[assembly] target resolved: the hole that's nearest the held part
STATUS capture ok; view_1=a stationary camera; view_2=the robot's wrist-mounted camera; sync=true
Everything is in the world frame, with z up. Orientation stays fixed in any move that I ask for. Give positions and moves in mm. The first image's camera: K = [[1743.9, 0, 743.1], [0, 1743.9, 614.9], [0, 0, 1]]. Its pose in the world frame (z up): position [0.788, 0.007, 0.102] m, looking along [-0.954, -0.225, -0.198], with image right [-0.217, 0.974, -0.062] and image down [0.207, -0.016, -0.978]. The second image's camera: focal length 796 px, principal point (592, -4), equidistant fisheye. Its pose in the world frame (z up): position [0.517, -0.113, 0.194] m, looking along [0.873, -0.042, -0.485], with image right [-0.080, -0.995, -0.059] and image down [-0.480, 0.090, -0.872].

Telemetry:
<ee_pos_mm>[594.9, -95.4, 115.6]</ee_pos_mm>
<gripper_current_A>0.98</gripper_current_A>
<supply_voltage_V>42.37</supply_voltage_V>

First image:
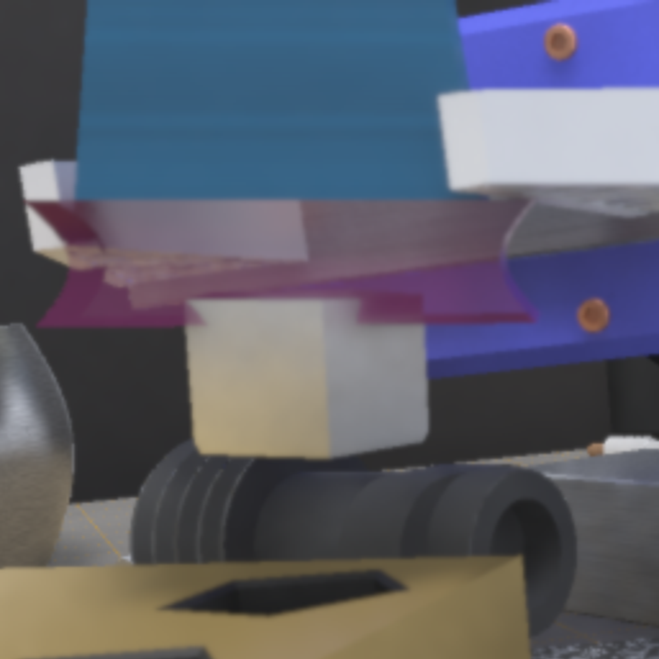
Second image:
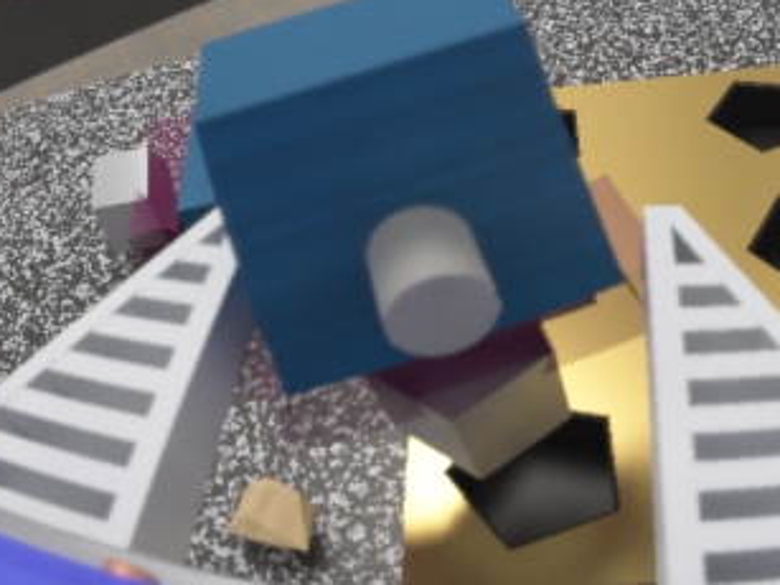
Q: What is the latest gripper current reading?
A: 0.98 A
